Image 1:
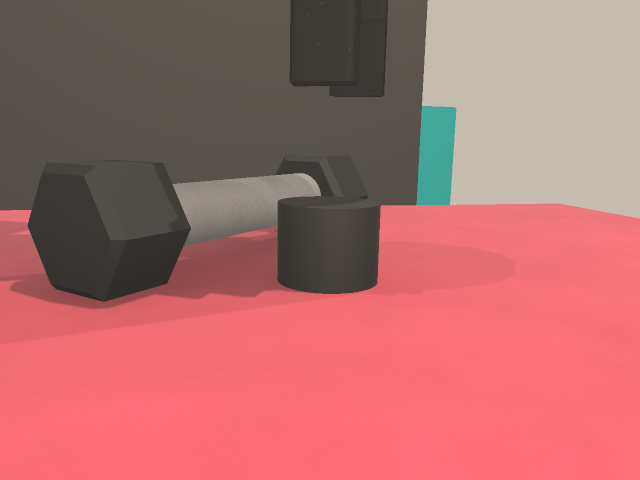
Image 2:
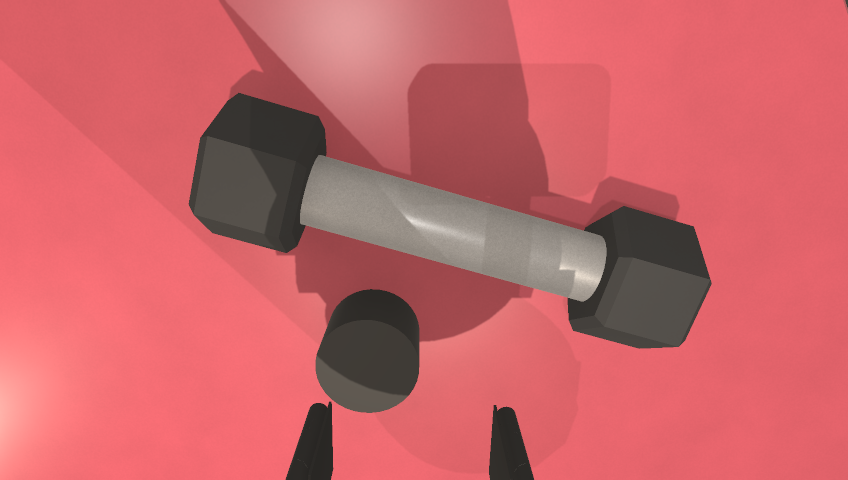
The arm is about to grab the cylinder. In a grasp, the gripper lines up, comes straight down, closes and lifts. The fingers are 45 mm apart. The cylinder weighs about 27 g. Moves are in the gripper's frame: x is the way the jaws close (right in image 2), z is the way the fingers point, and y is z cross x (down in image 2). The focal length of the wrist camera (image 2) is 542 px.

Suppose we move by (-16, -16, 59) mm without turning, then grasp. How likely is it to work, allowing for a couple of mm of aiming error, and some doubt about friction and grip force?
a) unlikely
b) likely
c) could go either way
c
